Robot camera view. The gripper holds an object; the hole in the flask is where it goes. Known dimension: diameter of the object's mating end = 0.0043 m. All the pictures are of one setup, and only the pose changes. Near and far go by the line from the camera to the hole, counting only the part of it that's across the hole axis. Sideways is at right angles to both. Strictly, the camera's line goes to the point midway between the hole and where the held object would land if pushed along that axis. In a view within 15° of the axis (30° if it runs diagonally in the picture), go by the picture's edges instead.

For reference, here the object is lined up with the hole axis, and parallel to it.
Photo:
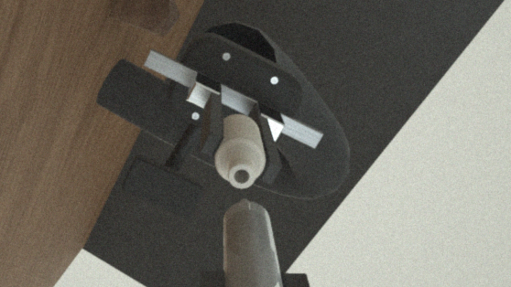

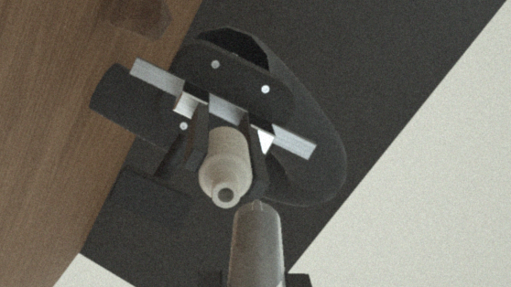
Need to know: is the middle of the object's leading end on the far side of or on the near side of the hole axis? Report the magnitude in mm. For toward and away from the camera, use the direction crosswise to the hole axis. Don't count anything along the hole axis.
0 mm

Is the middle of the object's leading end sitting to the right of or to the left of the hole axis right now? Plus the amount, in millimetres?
right, 12 mm
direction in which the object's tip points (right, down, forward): [0.12, -0.28, 0.95]

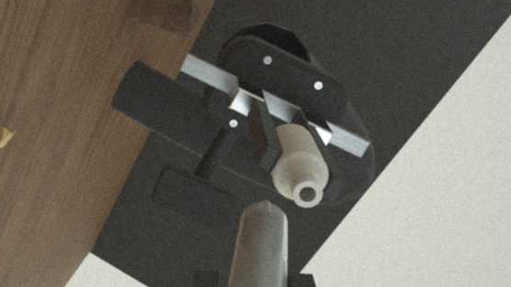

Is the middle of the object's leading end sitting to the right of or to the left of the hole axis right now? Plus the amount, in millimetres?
left, 16 mm
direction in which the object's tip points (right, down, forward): [0.18, -0.28, 0.94]

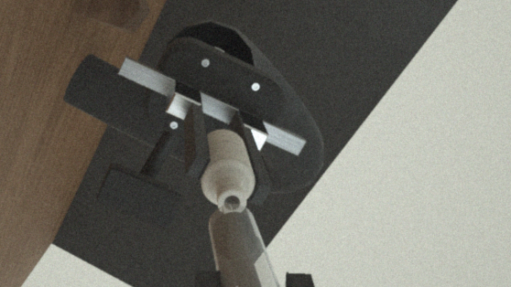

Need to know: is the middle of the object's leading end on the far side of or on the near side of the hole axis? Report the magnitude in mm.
near side, 3 mm

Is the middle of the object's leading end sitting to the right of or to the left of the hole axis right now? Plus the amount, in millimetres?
left, 2 mm
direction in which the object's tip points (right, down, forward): [-0.07, -0.25, 0.97]

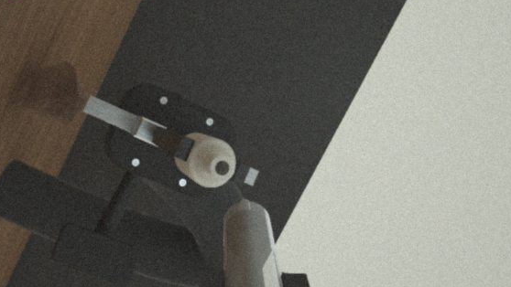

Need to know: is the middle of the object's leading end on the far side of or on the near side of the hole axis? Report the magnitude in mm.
far side, 5 mm

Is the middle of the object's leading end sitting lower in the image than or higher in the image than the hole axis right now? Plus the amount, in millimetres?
lower, 8 mm
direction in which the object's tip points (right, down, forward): [0.04, -0.28, 0.96]

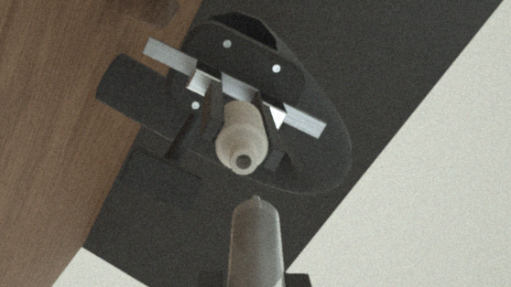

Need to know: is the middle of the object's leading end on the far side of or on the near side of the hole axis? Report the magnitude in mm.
far side, 8 mm

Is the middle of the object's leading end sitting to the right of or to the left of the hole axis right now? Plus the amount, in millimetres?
right, 3 mm
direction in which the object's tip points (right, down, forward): [0.11, -0.32, 0.94]

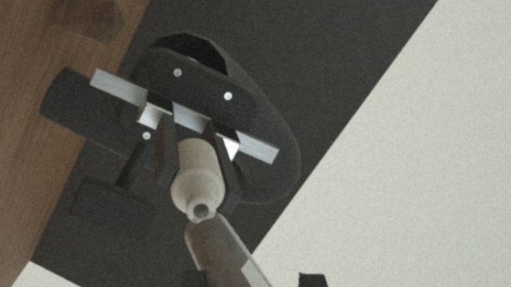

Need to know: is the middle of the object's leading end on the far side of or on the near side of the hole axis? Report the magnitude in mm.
near side, 1 mm

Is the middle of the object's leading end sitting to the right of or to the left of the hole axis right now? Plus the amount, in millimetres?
left, 1 mm
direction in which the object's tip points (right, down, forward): [-0.21, -0.15, 0.97]

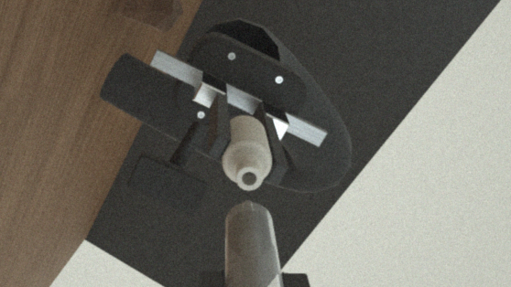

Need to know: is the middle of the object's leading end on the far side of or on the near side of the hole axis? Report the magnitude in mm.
near side, 3 mm

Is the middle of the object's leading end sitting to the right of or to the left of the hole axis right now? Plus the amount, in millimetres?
left, 2 mm
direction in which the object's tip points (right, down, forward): [0.06, -0.27, 0.96]
